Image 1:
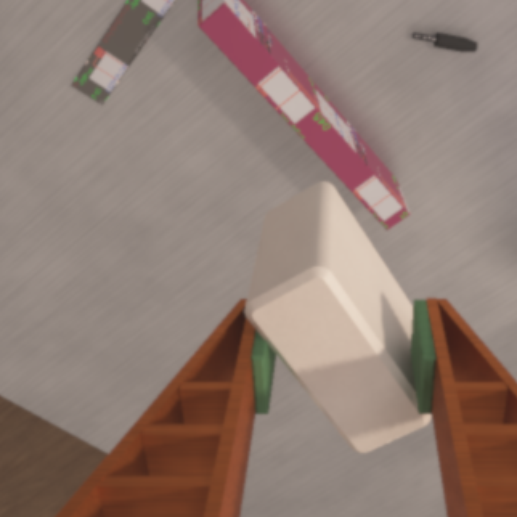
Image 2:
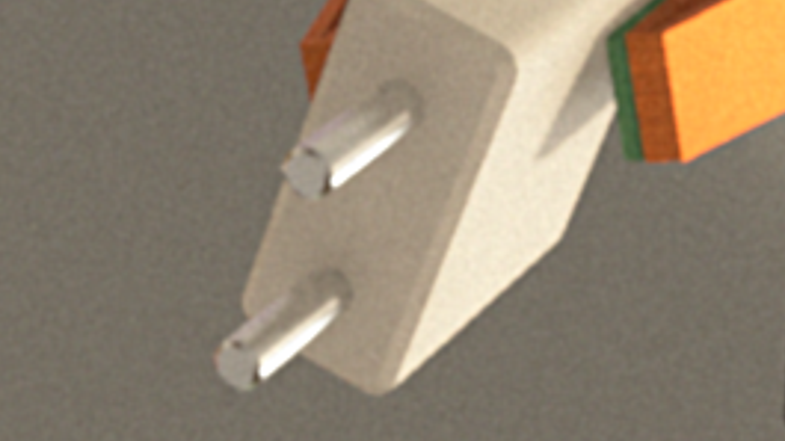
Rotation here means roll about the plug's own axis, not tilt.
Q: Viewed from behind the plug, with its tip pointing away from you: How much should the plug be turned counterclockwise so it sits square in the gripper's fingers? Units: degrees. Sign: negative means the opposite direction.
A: -31
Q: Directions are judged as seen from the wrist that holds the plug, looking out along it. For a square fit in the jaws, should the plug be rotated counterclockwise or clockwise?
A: Clockwise
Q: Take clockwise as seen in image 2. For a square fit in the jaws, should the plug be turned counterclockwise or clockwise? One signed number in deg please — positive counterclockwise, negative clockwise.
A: 31
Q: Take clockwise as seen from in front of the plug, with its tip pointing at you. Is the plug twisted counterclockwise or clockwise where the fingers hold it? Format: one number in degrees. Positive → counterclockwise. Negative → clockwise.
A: -31
